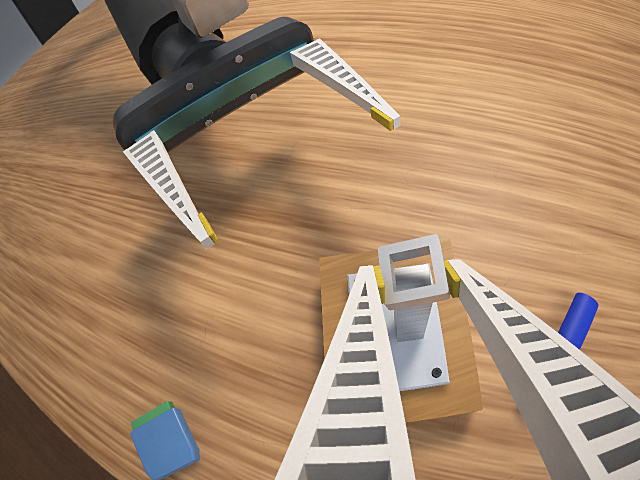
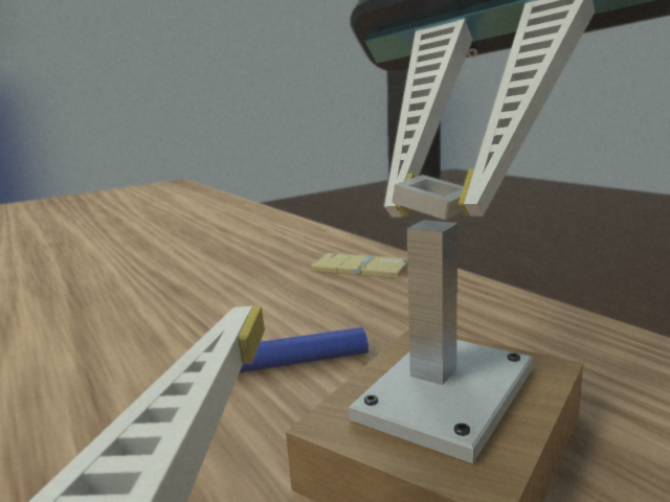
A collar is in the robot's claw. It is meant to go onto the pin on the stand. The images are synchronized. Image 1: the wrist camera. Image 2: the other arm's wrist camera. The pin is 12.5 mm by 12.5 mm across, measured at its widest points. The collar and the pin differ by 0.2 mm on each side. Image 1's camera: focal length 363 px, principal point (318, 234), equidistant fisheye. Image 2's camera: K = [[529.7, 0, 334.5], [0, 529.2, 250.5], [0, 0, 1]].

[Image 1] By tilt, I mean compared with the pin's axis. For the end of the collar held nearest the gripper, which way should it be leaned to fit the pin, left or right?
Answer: right
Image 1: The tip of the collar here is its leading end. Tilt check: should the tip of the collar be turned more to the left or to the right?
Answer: left
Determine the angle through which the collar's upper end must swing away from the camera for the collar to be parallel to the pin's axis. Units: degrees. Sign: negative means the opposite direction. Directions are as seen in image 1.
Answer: 3
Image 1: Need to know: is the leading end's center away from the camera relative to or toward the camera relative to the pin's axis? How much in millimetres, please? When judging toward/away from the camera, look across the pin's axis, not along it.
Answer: 0 mm
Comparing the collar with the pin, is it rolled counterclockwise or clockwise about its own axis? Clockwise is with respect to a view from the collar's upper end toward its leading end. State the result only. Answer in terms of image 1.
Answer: Clockwise
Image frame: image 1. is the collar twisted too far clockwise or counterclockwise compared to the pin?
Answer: clockwise
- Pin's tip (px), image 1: (412, 283)
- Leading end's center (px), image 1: (415, 276)
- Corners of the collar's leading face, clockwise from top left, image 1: (382, 255), (440, 242), (450, 299), (388, 311)
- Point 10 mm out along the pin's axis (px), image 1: (413, 270)
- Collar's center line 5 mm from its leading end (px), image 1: (412, 270)
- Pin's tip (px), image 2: (432, 225)
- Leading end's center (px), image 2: (431, 205)
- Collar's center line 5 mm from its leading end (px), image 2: (434, 190)
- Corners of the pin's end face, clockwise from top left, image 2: (406, 228), (423, 220), (457, 223), (442, 232)
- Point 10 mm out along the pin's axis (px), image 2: (432, 196)
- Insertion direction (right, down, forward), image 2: [0.06, 0.95, 0.29]
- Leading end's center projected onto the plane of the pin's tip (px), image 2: (431, 225)
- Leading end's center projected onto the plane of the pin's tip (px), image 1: (414, 284)
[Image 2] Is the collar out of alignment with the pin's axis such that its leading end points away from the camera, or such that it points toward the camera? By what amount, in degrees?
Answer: Away, 5°
